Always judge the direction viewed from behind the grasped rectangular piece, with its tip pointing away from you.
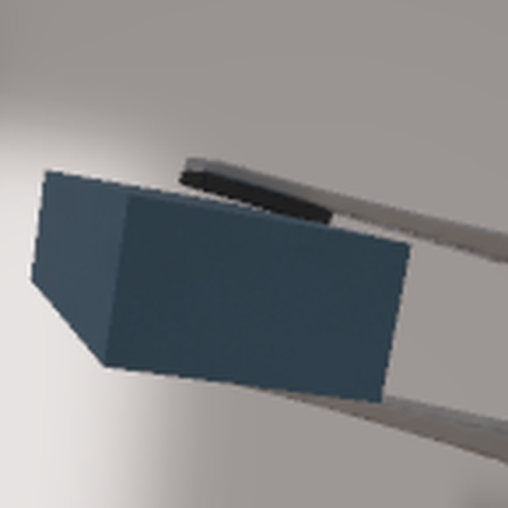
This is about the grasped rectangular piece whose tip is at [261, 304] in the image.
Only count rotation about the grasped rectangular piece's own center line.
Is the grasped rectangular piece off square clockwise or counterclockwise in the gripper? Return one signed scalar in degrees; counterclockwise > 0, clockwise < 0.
-6
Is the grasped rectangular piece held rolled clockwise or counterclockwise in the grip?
Clockwise
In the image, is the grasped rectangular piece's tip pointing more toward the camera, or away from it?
Toward
